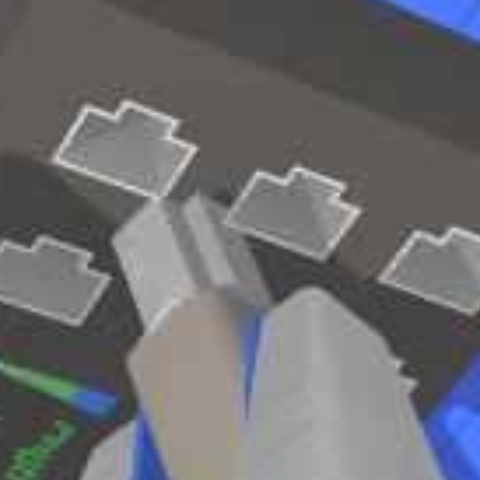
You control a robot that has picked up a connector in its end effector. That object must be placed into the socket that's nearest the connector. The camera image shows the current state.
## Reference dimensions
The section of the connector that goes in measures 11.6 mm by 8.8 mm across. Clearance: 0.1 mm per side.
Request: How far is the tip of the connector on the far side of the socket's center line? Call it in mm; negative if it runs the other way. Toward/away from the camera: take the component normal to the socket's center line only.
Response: 0

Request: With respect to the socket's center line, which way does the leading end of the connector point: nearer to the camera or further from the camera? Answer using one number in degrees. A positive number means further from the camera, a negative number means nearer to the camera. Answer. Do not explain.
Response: -7

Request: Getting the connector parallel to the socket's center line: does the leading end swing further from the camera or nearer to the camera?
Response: Further

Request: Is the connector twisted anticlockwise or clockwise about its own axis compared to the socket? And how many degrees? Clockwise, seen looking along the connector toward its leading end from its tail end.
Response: Clockwise, 15°

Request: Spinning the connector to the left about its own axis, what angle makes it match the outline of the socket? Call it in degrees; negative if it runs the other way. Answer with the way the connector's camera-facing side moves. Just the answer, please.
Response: 15
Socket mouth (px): [124, 154]
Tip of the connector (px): [175, 235]
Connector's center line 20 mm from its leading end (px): [238, 388]
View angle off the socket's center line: 38°

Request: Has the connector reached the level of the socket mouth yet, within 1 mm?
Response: No
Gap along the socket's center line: 14 mm
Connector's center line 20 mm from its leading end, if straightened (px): [194, 380]
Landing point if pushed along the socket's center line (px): [163, 146]
